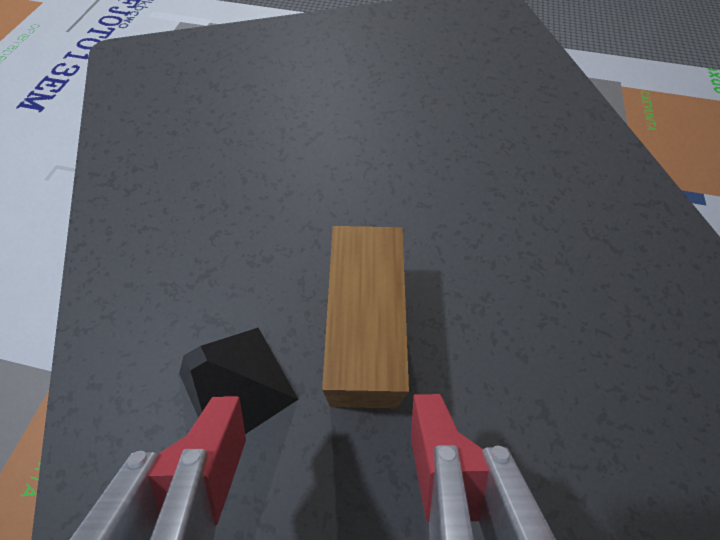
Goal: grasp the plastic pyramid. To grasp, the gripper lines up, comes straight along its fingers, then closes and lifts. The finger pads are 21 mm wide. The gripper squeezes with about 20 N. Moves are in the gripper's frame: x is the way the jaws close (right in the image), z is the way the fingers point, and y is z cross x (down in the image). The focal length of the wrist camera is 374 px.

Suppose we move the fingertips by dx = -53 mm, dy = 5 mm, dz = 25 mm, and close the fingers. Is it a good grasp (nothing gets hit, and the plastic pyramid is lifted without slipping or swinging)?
No

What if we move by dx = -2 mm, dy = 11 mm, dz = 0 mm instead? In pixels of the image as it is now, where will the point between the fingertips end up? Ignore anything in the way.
[323, 441]

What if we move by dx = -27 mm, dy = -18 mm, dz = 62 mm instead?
[279, 297]

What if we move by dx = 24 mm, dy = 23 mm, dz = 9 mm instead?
[389, 444]
